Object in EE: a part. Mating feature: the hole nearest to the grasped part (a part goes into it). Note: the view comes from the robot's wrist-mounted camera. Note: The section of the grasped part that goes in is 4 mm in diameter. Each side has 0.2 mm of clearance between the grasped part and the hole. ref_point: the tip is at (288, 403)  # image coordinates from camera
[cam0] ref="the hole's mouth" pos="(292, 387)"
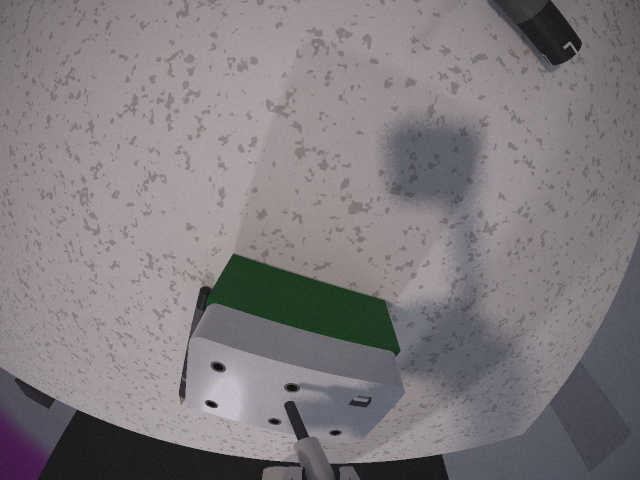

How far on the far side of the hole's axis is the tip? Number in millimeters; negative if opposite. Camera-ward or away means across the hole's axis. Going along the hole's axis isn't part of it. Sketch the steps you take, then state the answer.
Tip at (288, 403), hole at (292, 387)
Gap along the axis ≈ 10.6 mm
Pushed straight in, it lands at (290, 381)
Its miss has a component of 6.3 px to the near side
Scale that way ≈ 1.52 px/mm
Offset = 6.3 / 1.52 = 4.1 mm
Final answer: -4.1
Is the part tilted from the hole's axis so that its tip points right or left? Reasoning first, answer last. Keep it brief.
Tip at (288, 403)
30 mm back along its center line: (319, 473)
If it were straight, that would be at (282, 478)
The difference has a component of 36.7 px right
At about 3.37 px/mm, that's 36.7 / 3.37 = 10.9 mm
Its tail end leans asin(10.9 / 30) = 21° that way, so its tip points left
Final answer: left
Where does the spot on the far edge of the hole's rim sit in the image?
(291, 391)
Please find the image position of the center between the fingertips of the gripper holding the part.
(320, 472)
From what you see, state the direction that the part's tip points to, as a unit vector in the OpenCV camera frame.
[-0.36, -0.37, 0.85]
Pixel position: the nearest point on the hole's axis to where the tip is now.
(290, 409)
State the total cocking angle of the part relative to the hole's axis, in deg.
21°
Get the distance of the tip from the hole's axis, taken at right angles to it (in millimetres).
4.2 mm
